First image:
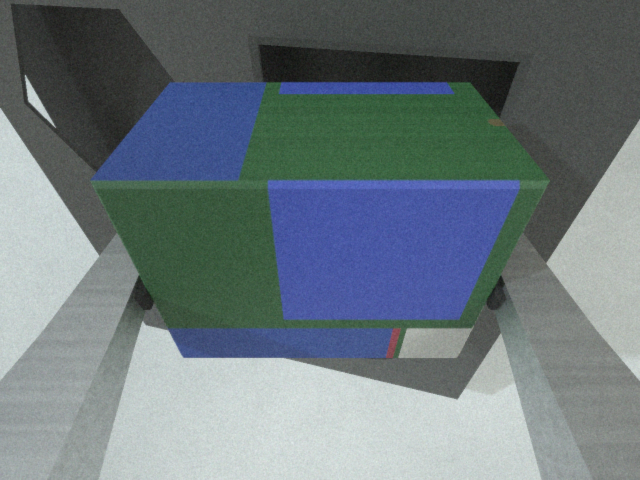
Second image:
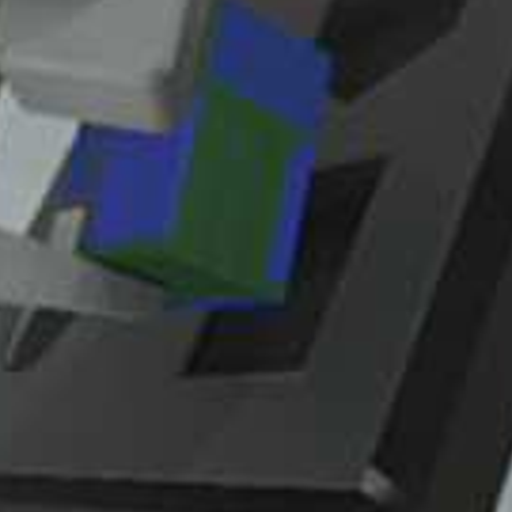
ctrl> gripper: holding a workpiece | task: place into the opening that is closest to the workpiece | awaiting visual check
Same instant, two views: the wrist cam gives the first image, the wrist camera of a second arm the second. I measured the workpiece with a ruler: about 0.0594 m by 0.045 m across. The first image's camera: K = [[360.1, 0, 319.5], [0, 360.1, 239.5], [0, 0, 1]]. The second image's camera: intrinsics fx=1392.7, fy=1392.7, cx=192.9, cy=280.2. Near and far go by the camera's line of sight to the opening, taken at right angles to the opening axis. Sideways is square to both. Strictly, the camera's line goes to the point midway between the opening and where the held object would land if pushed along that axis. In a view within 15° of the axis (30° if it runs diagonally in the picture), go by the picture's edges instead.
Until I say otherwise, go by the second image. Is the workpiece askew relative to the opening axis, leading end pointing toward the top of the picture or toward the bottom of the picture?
Up

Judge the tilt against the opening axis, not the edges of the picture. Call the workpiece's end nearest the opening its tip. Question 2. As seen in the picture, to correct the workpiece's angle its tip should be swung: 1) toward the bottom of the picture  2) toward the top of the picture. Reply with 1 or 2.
1

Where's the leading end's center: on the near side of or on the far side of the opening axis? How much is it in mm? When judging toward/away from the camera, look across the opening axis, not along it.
Far side, 4.5 mm

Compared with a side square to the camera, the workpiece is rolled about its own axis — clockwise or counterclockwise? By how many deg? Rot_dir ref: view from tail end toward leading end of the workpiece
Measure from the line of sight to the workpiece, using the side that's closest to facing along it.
Counterclockwise, 23°

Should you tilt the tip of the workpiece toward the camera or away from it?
toward

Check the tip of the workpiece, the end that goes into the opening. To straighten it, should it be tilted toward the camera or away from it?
Toward the camera
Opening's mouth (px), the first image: [371, 143]
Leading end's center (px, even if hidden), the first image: [320, 176]
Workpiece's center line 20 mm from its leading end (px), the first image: [320, 231]
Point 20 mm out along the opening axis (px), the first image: [358, 186]
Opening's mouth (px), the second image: [280, 265]
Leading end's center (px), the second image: [244, 189]
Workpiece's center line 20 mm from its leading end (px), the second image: [181, 158]
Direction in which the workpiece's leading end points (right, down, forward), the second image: [0.75, 0.31, 0.59]
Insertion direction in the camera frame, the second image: [0.69, 0.53, 0.48]
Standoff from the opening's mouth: 18.6 mm
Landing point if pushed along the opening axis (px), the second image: [295, 232]
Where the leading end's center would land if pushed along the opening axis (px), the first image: [336, 138]
